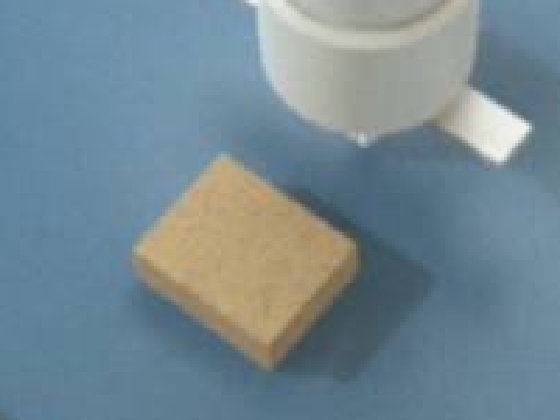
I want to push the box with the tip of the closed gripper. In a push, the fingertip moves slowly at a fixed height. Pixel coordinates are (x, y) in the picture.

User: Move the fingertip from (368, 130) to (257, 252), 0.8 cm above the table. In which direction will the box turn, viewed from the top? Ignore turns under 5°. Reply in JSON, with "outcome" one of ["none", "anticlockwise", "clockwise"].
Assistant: {"outcome": "none"}
